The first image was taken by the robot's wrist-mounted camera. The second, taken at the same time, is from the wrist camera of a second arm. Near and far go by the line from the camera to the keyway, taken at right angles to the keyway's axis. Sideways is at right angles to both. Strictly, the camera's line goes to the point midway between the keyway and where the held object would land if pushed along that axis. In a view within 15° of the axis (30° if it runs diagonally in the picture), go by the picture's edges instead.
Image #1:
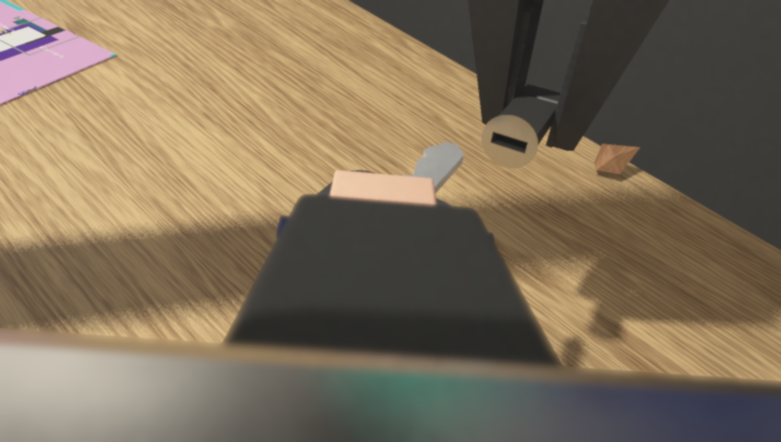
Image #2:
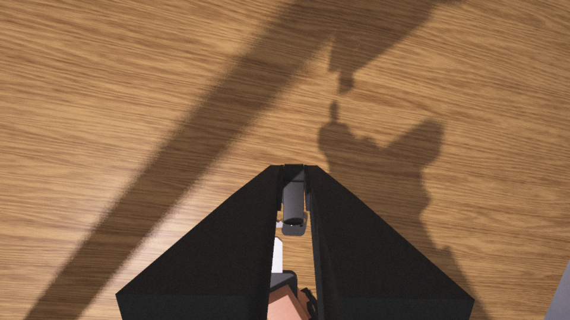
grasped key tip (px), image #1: (451, 147)
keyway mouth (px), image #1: (508, 142)
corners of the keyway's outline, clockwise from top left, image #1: (493, 131), (528, 142), (524, 153), (490, 142)
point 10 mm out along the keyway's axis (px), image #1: (495, 159)
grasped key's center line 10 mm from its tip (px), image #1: (434, 166)
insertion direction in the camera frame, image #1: [0.50, -0.53, 0.69]
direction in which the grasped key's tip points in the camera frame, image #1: [0.50, -0.53, 0.69]
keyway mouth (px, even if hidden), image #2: (293, 220)
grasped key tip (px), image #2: (275, 236)
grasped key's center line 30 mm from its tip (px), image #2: (275, 281)
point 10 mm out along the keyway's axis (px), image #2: (293, 236)
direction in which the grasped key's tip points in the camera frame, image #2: [0.00, -0.99, -0.17]
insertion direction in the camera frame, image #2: [0.00, -0.99, -0.17]
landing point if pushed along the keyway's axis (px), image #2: (274, 219)
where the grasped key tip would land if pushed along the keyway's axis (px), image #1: (468, 130)
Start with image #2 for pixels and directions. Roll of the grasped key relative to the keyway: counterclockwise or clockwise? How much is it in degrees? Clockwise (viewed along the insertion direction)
clockwise, 2 degrees
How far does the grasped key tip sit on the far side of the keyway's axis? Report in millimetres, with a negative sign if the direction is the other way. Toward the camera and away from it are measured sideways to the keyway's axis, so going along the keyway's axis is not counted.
1
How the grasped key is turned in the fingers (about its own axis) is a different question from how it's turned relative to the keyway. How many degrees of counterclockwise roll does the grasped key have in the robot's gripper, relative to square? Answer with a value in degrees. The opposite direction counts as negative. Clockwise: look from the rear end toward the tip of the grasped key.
0
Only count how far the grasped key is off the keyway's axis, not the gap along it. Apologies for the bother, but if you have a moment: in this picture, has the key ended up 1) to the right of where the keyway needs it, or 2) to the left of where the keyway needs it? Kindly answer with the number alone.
2
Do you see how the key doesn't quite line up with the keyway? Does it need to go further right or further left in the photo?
It needs to go further right.
